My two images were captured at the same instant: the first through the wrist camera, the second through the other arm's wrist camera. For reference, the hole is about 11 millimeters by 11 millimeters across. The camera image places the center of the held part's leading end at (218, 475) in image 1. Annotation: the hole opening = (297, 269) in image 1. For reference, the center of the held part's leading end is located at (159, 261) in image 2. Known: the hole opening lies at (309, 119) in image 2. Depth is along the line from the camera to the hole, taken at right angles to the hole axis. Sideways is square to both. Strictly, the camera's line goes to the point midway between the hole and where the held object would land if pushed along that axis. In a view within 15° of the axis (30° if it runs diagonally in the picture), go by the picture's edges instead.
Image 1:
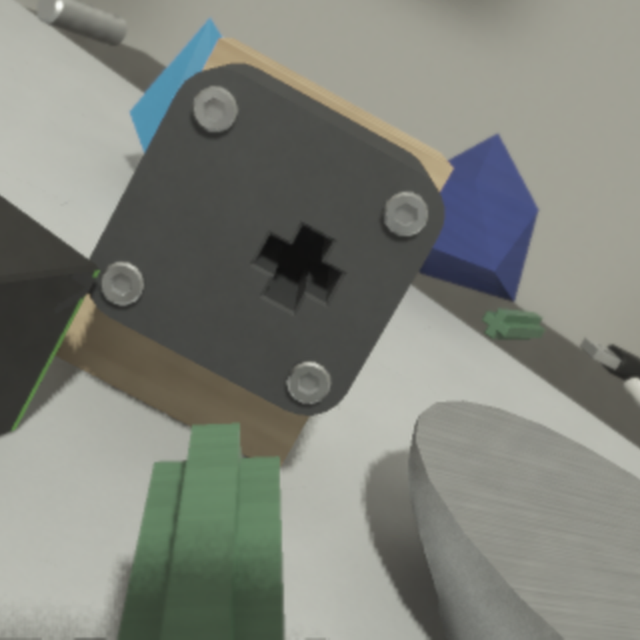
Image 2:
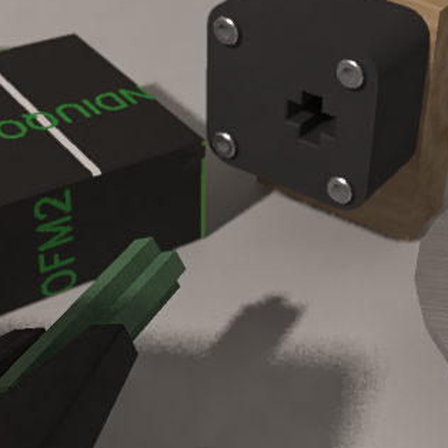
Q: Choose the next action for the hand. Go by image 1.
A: Tilt the held part's back end 6° to the left and 4° nearer to the camera, pivoting on its tip. Twist it 29° clockwise, as seen from its back end. Move the held part 2.8 mm to the right and 6.5 mm nearer to the camera. Then guide it straight in.
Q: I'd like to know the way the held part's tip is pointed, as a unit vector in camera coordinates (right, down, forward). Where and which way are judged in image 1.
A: [-0.08, -0.23, 0.97]
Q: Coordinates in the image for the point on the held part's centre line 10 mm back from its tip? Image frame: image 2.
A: (126, 297)
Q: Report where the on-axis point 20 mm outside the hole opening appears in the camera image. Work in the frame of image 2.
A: (251, 163)
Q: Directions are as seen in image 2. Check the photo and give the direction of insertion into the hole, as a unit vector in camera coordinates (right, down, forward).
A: [0.47, -0.43, 0.77]
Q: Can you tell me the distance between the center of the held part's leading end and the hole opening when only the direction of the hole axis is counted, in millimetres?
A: 45.0 mm
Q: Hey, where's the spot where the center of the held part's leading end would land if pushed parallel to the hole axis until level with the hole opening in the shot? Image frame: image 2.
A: (303, 148)
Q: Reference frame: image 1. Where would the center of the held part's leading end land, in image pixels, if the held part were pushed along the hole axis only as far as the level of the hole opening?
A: (265, 310)
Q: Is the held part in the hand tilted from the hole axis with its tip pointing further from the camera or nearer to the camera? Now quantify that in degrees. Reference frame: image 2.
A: further, 3°
